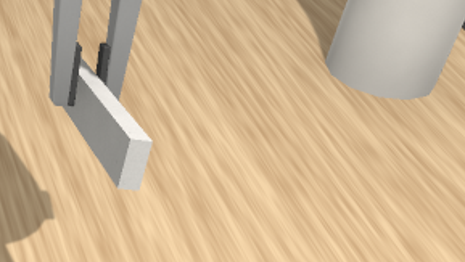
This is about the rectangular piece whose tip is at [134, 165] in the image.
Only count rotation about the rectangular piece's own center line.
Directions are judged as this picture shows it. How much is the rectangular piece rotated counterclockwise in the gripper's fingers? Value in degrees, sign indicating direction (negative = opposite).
-5
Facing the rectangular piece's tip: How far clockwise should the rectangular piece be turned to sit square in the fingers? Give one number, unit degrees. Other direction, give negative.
-5
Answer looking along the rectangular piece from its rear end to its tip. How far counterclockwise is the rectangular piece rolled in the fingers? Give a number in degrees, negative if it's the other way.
5
